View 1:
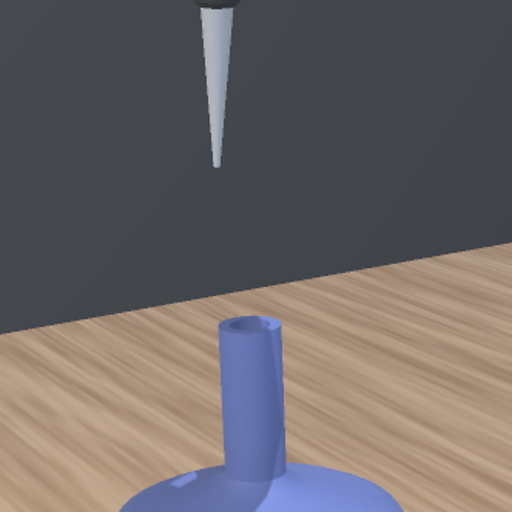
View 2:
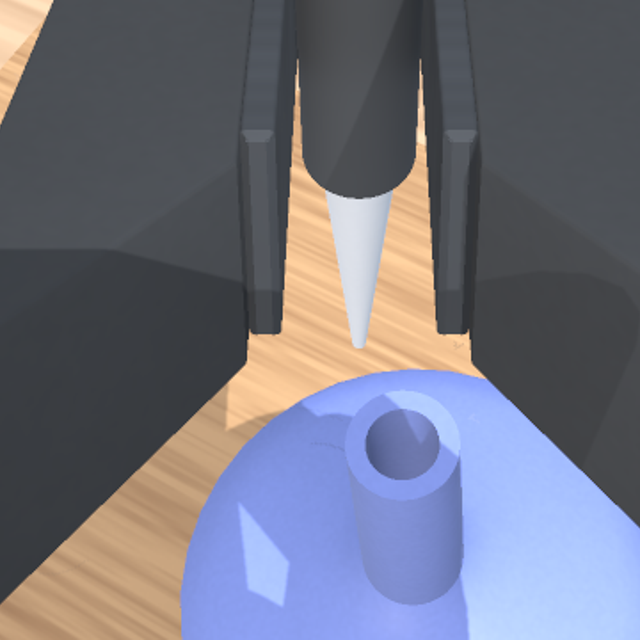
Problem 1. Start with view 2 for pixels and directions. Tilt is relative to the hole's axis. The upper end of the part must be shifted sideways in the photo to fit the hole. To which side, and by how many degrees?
Left, 3°
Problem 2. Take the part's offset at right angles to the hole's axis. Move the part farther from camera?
Yes
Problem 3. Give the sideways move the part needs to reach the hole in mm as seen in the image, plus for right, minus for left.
+2.9 mm
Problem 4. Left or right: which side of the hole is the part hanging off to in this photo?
left
